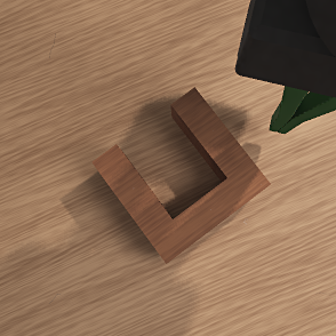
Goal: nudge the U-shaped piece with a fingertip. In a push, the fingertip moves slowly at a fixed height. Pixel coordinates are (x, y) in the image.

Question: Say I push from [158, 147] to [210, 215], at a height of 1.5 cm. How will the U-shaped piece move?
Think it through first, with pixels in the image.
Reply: In the image, it goes mostly down.
The center of mass is at [186, 183].
The push's line passes through the center of mass.
Pushing down, through the center of mass, slides it with almost no turn.
Answer: It slides along with almost no turn.
